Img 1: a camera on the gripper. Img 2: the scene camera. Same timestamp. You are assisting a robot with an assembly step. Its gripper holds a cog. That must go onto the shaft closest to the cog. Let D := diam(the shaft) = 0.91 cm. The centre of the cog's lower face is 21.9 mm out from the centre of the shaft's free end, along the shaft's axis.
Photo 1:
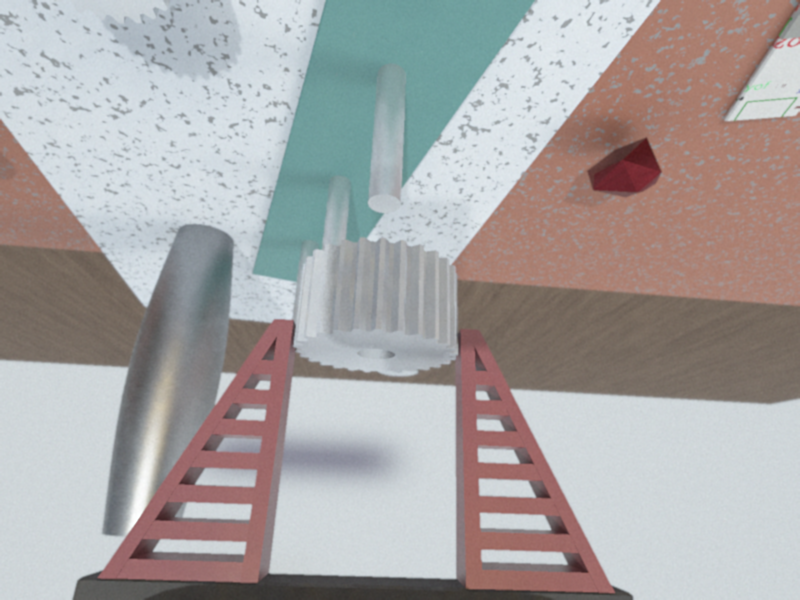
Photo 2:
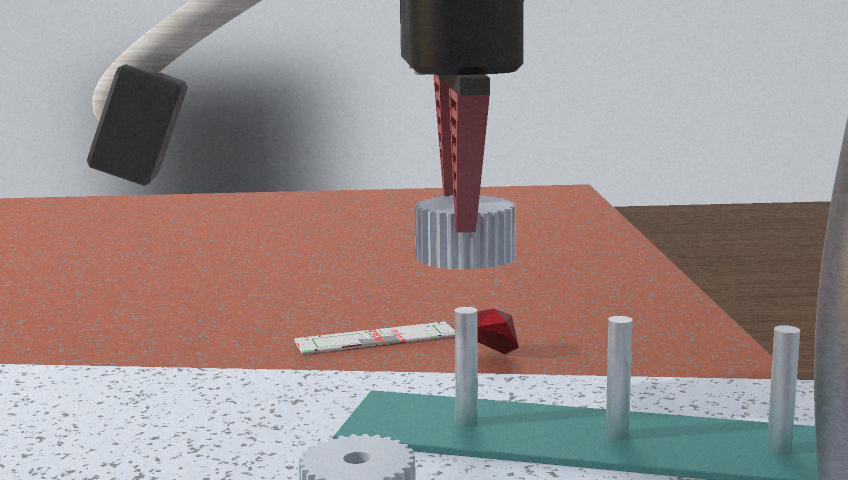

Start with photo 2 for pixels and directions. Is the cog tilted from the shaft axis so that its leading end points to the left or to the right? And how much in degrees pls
0 deg
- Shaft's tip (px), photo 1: (384, 203)
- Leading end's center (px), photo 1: (380, 275)
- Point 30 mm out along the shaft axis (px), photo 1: (378, 303)
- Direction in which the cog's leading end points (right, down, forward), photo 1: [0.03, -0.93, 0.37]
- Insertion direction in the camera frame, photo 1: [0.04, -0.93, 0.38]
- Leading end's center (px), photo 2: (465, 257)
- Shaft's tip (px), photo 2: (465, 310)
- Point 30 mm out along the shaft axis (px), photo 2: (465, 237)
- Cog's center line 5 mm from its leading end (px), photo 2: (465, 244)
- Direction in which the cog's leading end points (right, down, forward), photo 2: [0.01, 0.97, 0.23]
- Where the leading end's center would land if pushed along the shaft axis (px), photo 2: (465, 310)
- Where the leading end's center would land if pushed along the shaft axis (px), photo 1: (384, 204)
